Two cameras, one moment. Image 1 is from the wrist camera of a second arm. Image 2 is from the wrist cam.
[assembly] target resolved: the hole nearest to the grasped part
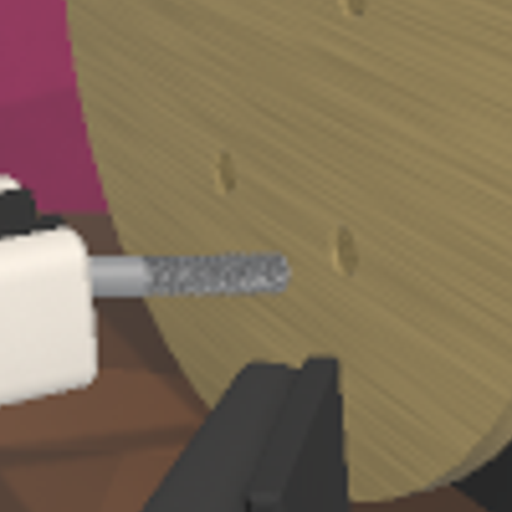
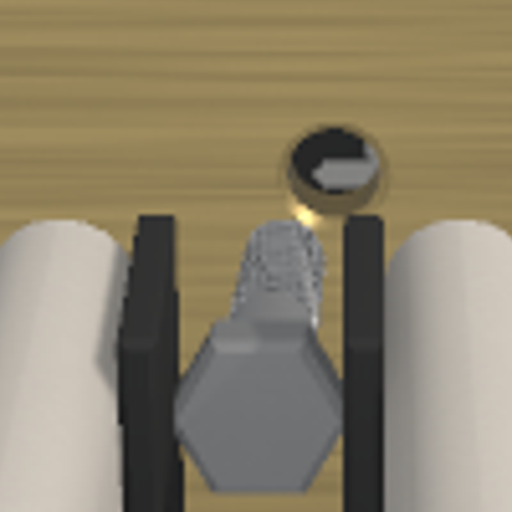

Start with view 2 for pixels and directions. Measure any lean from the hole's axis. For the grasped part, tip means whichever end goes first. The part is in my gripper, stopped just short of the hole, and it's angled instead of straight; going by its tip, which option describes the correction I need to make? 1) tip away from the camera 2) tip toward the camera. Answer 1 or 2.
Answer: 2

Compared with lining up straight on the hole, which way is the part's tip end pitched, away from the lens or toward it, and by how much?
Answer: Away from the lens, 7°

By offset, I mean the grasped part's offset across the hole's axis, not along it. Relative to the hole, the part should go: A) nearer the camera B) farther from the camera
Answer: A

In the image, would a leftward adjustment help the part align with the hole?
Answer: No
